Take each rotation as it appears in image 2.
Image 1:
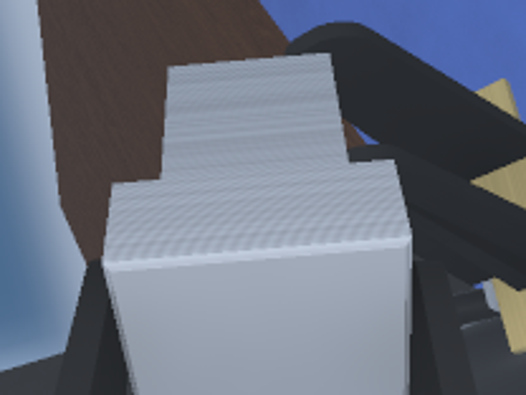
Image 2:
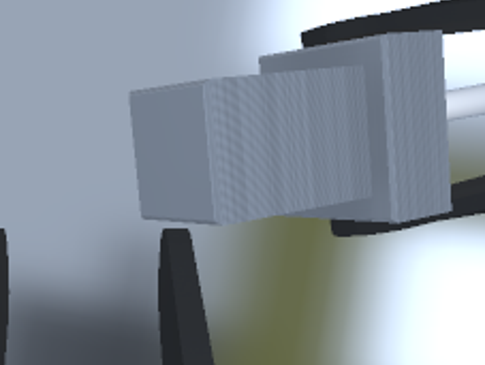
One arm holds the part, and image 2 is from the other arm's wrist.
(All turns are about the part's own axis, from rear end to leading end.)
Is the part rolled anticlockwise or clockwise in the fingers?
clockwise
